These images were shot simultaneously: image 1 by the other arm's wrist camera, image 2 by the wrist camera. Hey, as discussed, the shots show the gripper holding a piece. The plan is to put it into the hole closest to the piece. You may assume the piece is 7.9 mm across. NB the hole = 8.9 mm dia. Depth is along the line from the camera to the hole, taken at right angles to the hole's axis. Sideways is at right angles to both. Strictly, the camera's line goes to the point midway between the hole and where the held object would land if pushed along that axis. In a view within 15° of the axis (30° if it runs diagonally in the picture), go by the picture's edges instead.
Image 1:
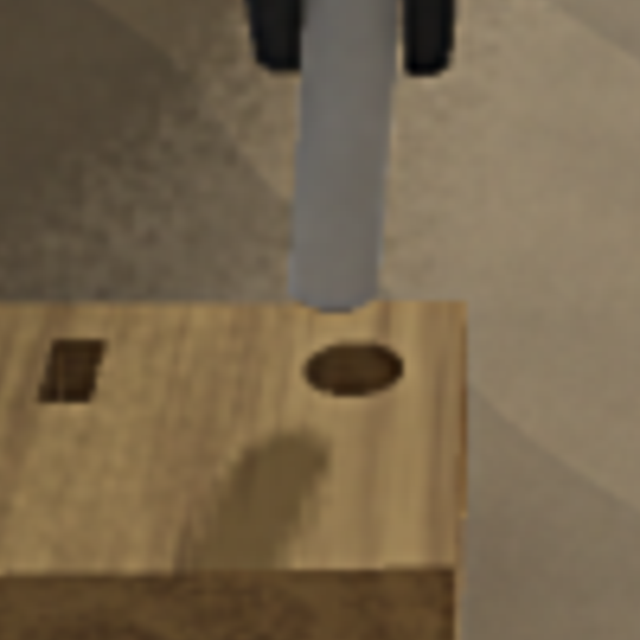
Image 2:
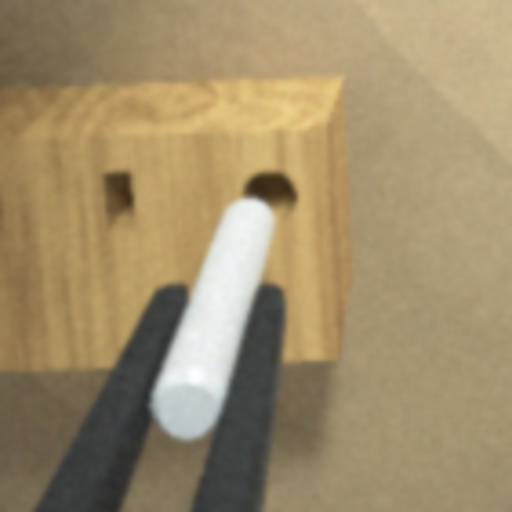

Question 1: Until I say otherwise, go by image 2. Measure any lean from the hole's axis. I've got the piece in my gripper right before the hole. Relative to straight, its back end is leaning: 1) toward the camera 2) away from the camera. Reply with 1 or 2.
1
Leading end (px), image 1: (333, 296)
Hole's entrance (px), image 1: (353, 368)
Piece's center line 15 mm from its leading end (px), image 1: (343, 141)
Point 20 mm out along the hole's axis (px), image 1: (349, 168)
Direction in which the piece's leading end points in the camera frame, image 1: [-0.13, 0.92, 0.38]
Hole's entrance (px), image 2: (269, 196)
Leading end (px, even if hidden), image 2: (248, 221)
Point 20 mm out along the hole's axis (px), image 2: (238, 272)
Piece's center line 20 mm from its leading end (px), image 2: (223, 301)
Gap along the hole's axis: 7.4 mm
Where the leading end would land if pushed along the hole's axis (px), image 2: (259, 196)
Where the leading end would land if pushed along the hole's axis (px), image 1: (335, 368)
